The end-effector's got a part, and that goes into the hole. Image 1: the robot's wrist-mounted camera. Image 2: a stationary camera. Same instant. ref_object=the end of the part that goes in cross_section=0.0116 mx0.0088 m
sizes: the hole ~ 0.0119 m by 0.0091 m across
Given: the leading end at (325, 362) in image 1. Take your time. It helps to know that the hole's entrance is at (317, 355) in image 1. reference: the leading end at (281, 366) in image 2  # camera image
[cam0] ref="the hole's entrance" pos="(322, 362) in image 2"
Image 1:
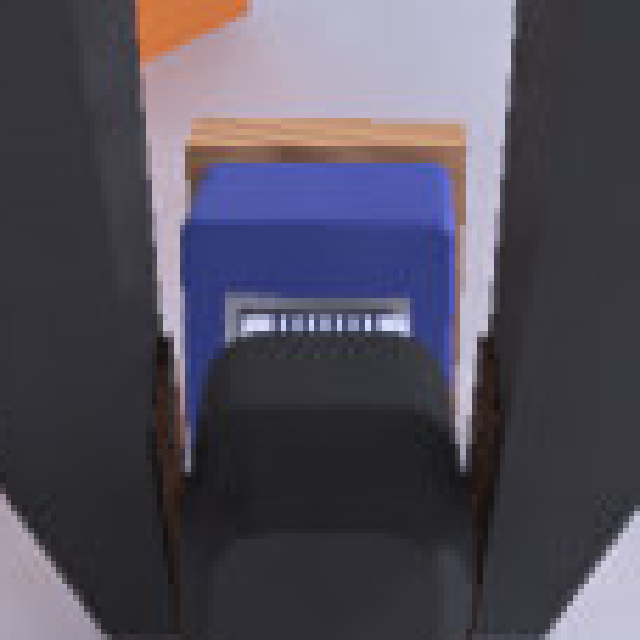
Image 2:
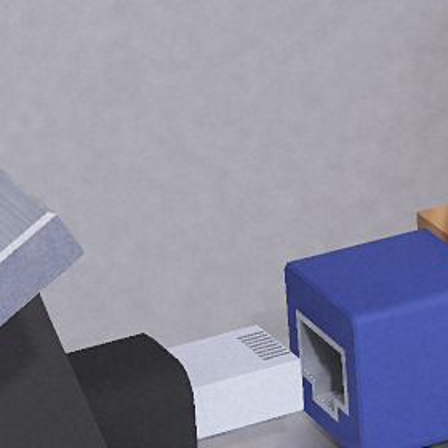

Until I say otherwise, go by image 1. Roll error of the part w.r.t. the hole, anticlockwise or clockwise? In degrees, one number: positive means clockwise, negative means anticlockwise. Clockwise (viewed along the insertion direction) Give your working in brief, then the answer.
Across its leading end, its midline runs from (245, 362) to (405, 362)
Matched to the hole, that would run from (245, 362) to (405, 362)
So it's rolled about 0°
Final answer: 0
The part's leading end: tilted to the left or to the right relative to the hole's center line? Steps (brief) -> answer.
Leading end at (325, 362)
30 mm back along its center line: (325, 515)
If it were straight, that would be at (307, 517)
The difference has a component of 17.2 px to the right
At about 17.01 px/mm, that's 17.2 / 17.01 = 1.0 mm
Its back end leans asin(1.0 / 30) = 2° that way, so its leading end points to the left
Final answer: left
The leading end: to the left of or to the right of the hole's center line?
right
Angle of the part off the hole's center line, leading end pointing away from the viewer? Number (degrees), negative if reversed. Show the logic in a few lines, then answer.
If it were straight, the part would be seen about 17° from end-on
It's seen about 17° from end-on
Its back end leans 17 - 17 = 0°
Final answer: 0
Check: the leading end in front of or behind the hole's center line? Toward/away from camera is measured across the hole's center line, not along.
in front
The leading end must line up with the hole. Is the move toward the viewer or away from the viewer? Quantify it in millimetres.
1.4 mm away
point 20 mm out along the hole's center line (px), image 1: (305, 446)
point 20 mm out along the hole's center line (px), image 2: (171, 401)
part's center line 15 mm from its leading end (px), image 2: (169, 396)
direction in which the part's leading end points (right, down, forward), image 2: [0.90, -0.18, 0.40]
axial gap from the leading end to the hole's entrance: 5.8 mm
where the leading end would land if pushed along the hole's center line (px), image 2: (324, 354)
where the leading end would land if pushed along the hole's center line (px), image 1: (328, 338)
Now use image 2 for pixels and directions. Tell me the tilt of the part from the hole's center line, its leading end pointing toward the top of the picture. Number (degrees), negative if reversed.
+1
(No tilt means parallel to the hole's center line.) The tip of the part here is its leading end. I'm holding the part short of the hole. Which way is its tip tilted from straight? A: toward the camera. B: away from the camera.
B
